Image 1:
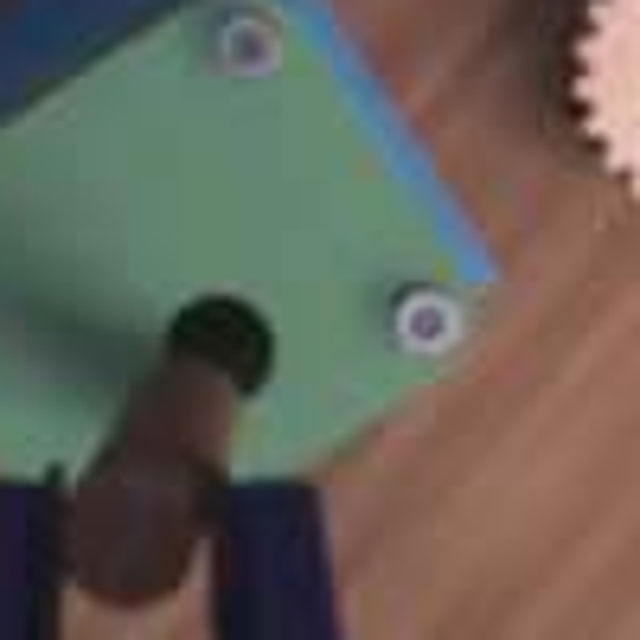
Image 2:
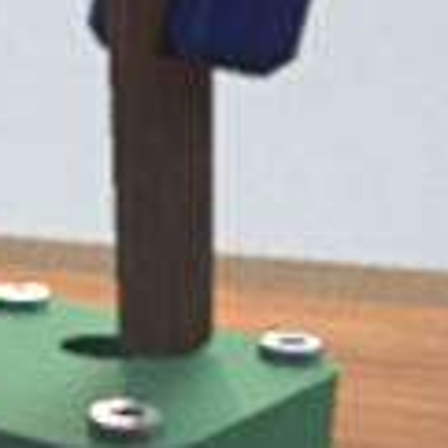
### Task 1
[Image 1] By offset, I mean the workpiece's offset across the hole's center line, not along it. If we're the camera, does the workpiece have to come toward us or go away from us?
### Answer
toward us
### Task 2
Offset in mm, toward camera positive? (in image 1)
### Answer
-4.7 mm
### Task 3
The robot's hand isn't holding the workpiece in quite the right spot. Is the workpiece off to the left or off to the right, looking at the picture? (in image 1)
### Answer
It's off to the left.
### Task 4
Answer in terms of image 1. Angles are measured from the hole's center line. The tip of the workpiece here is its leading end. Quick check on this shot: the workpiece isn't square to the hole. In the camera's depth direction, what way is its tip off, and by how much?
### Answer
Away from the camera, 9°
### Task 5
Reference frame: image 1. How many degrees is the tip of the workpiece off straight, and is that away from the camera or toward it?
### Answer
9°, away from the camera
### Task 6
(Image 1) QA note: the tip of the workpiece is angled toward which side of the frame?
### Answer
Right
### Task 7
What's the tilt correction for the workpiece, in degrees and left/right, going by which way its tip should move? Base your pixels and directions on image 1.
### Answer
7° left
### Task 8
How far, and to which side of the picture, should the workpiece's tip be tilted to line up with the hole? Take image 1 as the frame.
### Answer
7° to the left
